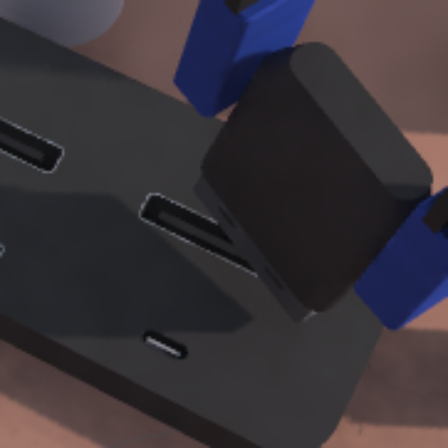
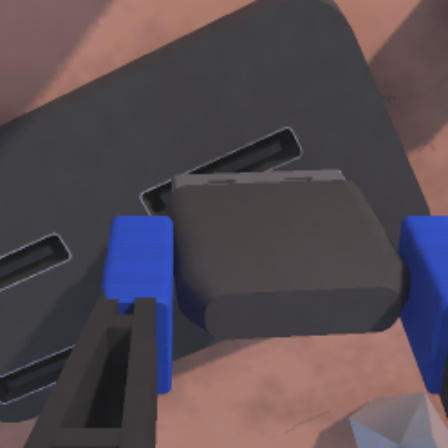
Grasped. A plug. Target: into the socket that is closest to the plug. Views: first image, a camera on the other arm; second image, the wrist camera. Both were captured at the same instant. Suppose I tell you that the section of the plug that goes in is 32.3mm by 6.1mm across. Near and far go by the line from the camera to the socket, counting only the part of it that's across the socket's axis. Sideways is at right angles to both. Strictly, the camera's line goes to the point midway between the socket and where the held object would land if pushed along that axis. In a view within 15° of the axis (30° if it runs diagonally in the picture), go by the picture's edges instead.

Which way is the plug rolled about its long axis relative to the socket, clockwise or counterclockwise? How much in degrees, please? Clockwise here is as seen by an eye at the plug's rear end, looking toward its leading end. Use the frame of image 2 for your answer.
clockwise, 27°
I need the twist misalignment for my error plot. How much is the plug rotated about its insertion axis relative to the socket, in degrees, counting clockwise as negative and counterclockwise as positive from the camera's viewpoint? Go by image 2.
-27°
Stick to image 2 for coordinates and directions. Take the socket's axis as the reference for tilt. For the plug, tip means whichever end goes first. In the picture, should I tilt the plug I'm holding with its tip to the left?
No
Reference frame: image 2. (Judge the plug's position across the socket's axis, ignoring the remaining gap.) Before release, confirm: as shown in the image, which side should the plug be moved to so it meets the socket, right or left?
Left
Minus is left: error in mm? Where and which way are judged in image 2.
7 mm
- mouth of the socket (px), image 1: (221, 241)
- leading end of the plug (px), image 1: (255, 248)
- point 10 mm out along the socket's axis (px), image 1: (235, 212)
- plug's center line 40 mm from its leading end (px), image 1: (349, 133)
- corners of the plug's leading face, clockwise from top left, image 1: (190, 189), (216, 173), (321, 309), (295, 326)
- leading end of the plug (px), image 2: (256, 186)
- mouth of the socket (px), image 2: (220, 175)
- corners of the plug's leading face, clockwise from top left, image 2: (171, 174), (341, 168), (339, 197), (171, 204)
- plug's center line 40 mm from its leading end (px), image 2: (298, 299)
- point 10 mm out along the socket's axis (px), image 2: (221, 196)
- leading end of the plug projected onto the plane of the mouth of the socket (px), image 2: (254, 173)
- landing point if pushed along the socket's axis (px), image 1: (245, 266)
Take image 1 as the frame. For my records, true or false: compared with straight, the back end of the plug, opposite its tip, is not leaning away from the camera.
True
